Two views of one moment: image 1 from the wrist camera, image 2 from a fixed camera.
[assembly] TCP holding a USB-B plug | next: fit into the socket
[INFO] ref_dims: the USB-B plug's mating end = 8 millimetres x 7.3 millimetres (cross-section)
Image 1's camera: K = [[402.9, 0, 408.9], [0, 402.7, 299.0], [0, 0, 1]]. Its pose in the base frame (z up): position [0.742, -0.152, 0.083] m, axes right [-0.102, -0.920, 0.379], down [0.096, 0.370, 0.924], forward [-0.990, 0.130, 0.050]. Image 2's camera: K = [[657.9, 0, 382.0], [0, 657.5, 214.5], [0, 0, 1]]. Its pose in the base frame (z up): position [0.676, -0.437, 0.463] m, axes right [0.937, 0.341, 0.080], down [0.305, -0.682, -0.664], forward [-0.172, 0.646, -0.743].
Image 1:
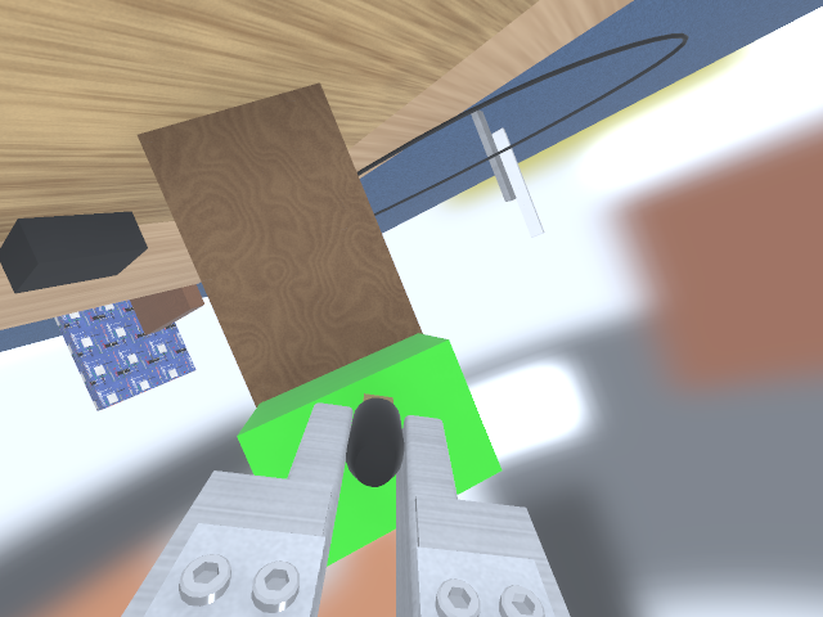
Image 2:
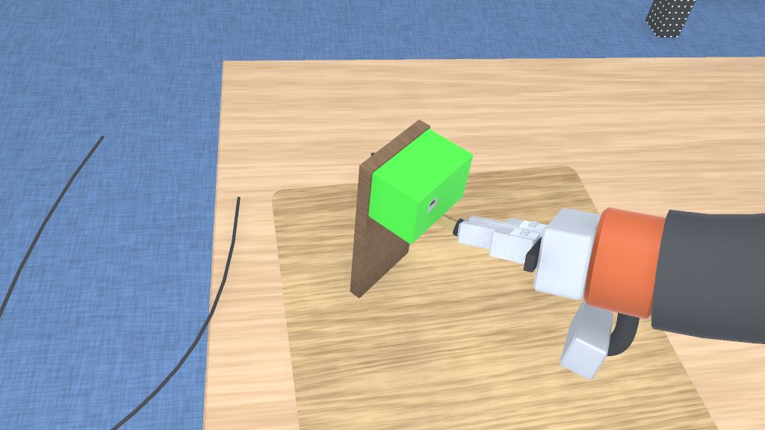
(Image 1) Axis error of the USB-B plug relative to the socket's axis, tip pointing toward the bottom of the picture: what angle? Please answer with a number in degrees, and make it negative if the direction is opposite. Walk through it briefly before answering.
Tip at (376,408)
30 mm back along its center line: (375,454)
If it were straight, that would be at (395,442)
The difference has a component of 11.6 px toward the bottom of the picture
At about 4.98 px/mm, that's 11.6 / 4.98 = 2.3 mm
Its rear end leans asin(2.3 / 30) = 4° that way, so its tip points toward the top of the picture
Answer: -4

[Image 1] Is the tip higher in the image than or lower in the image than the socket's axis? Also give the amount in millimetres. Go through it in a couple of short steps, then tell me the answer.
Tip at (376,408), socket at (424,449)
Gap along the axis ≈ 5.1 mm
Pushed straight in, it lands at (374,404)
Its miss has a component of 48.7 px toward the top of the picture
Scale that way ≈ 3.46 px/mm
Offset = 48.7 / 3.46 = 14.1 mm
Answer: 14.1 mm higher

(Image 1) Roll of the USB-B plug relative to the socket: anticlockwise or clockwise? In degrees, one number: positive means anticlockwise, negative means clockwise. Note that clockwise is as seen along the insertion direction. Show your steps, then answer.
Across its tip, its midline runs from (362,406) to (390,410)
Matched to the socket, that would run from (363,413) to (390,402)
So it's rolled about 31° clockwise
Answer: -31

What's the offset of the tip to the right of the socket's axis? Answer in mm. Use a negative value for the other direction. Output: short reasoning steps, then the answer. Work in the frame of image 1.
Tip at (376,408), socket at (424,449)
Gap along the axis ≈ 5.1 mm
Pushed straight in, it lands at (374,404)
Its miss has a component of 50.5 px to the left
Scale that way ≈ 3.37 px/mm
Offset = 50.5 / 3.37 = 15.0 mm
Answer: -15.0

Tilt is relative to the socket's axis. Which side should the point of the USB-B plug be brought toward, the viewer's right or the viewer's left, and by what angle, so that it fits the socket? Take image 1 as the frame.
The viewer's left, 8°
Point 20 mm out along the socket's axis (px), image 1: (444,476)
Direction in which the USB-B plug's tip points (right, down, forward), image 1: [-0.07, -0.04, 1.00]
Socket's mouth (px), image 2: (432,204)
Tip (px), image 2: (441,219)
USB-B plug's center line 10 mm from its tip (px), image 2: (454,225)
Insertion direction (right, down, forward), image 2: [-0.77, -0.51, 0.38]
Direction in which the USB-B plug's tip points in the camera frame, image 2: [-0.86, -0.41, 0.30]
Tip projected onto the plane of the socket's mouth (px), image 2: (435,215)
